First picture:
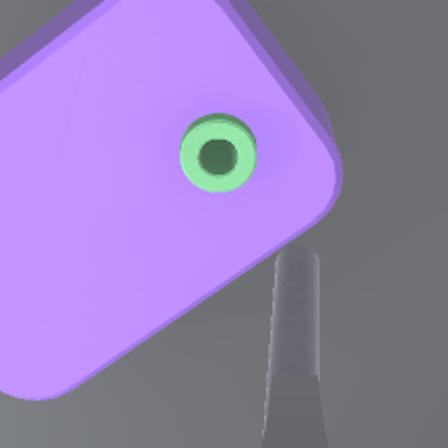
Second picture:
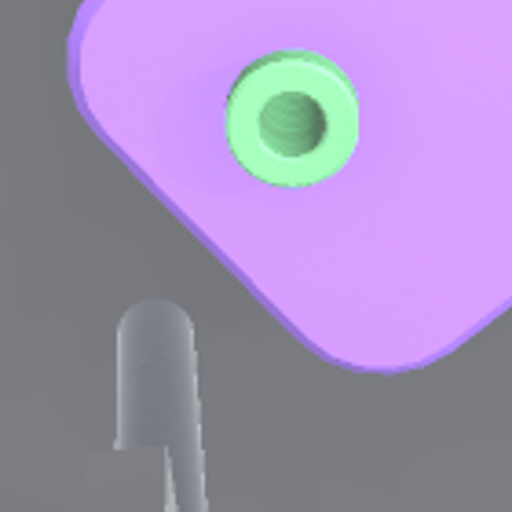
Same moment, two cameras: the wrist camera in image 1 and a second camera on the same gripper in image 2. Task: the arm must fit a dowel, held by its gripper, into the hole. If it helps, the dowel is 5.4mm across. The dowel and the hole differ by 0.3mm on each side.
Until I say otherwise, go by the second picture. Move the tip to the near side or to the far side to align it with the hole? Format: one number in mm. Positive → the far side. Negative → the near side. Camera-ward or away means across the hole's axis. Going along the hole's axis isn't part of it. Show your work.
The second picture: tip at [155, 334], hole at [291, 126]
The first picture: tip at [297, 263], hole at [218, 157]
Let g be the gap along the axis, d the offset away from the second picture's camera, and s the offset to the right in the second picture
s ≈ -8.8 mm
In the second picture it looks 14.9 mm out along the axis: 0.34 g + 0.94 d + 0.07 s = 14.9
In the first picture it looks 13.2 mm out along the axis: 0.35 g - 0.92 d - 0.21 s = 13.2
Solving: g = 38.9 mm, d = 2.4 mm
=> -2.4

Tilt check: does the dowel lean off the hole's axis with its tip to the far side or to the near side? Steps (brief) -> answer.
If it were straight, the dowel would be seen about 26° from end-on
It's seen about 22° from end-on
Its back end leans 26 - 22 = 4° to the near side, so its tip points to the far side
=> far side

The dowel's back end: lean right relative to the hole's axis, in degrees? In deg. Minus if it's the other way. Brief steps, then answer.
Tip at [155, 334]
10 mm back along its center line: [157, 390]
If it were straight, that would be at [144, 398]
The difference has a component of 11.8 px right
At about 15.06 px/mm, that's 11.8 / 15.06 = 0.8 mm
Its back end leans asin(0.8 / 10) = 5° that way, so its tip points left
=> 5

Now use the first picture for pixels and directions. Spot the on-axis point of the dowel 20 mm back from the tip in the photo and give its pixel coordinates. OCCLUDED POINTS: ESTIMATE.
[294, 350]

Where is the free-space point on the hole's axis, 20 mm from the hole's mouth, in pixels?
[220, 208]

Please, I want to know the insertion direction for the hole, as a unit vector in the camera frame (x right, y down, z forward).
[-0.07, -0.48, 0.88]

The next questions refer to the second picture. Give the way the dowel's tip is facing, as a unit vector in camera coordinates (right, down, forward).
[-0.01, -0.39, 0.92]

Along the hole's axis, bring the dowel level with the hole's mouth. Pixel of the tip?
[188, 142]

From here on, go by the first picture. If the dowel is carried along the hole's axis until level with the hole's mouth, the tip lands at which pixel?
[278, 153]
